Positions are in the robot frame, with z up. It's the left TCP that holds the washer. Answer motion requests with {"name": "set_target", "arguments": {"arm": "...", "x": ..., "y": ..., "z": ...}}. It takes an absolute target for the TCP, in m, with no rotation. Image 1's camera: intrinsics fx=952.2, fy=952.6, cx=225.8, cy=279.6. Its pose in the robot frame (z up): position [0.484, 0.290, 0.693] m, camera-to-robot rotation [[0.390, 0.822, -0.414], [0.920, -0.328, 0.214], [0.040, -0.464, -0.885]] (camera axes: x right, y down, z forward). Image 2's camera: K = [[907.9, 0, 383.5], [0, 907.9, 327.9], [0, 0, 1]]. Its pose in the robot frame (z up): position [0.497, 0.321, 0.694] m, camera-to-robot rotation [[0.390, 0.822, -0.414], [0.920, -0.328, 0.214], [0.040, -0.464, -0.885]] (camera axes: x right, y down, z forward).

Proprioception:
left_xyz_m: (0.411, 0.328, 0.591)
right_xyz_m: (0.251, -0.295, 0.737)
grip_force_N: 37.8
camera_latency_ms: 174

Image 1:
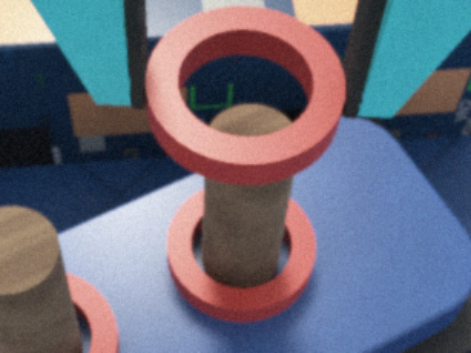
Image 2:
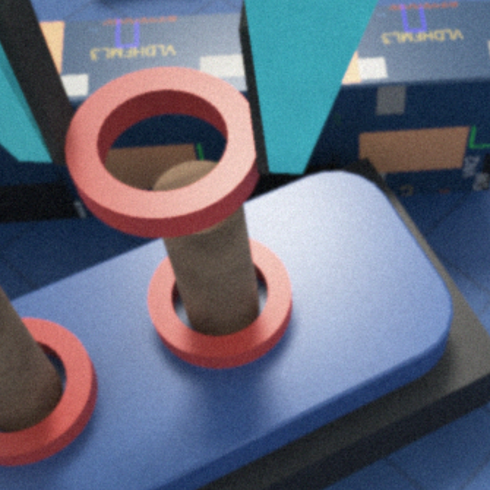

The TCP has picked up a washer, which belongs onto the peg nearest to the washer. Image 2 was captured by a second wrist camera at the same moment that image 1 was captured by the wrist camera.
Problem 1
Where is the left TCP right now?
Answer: (0.411, 0.328, 0.591)
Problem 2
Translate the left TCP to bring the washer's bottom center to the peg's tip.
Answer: {"name": "set_target", "arguments": {"arm": "left", "x": 0.409, "y": 0.331, "z": 0.579}}
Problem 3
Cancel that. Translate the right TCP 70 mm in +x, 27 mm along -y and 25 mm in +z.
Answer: {"name": "set_target", "arguments": {"arm": "right", "x": 0.321, "y": -0.322, "z": 0.762}}
